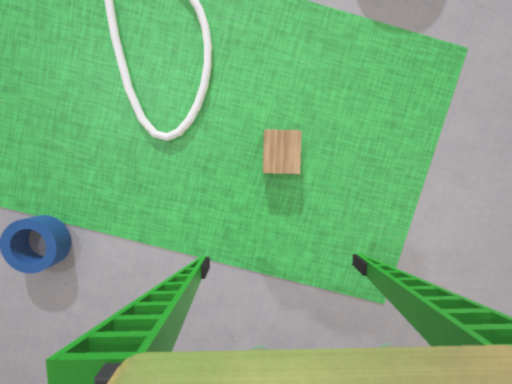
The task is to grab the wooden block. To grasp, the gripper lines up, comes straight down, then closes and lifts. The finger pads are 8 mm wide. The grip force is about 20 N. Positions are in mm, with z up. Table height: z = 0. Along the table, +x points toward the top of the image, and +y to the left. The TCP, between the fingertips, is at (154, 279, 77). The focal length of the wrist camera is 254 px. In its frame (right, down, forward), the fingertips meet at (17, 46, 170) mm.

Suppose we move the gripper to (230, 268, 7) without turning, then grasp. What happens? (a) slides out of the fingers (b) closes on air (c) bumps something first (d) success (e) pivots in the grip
d

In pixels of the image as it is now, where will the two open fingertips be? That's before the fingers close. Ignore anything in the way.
(233, 153) and (336, 151)

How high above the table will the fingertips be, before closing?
7 mm
